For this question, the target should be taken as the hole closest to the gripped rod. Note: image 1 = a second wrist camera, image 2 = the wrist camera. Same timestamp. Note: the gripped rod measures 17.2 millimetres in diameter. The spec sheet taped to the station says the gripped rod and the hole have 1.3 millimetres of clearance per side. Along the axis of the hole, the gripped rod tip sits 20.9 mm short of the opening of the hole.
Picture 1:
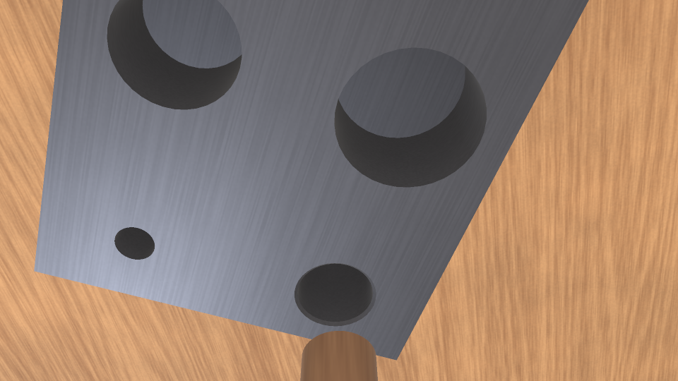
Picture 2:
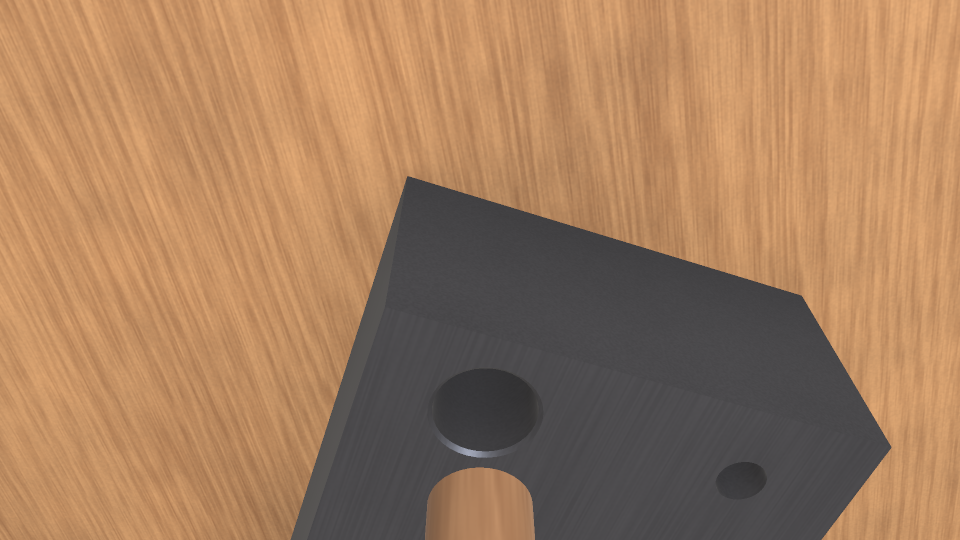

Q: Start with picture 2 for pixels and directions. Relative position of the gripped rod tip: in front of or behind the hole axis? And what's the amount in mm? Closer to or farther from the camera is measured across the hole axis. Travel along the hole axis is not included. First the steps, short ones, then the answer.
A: Picture 2: tip at (479, 499), hole at (485, 414)
Picture 1: tip at (339, 353), hole at (335, 295)
Let g be the gap along the axis, d the offset away from picture 2's camera, and s the offset to the right in picture 2
s ≈ -1.0 mm
In picture 2 it looks 13.8 mm out along the axis: 0.64 g + 0.77 d = 13.8
In picture 1 it looks 13.1 mm out along the axis: 0.65 g - 0.76 d + 0.01 s = 13.1
Solving: g = 20.9 mm, d = 0.6 mm
Answer: 0.6 mm behind
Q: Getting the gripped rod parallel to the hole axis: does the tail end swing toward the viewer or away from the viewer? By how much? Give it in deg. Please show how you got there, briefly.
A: If it were straight, the gripped rod would be seen about 45° from end-on
It's seen about 45° from end-on
Its tail end leans 45 - 45 = 0°
Answer: 0°
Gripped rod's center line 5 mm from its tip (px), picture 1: (339, 369)
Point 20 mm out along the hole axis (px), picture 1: (334, 351)
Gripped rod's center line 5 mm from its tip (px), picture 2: (479, 522)
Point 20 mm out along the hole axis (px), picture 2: (485, 493)
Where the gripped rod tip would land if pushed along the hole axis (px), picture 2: (479, 416)
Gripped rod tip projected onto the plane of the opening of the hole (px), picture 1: (339, 294)
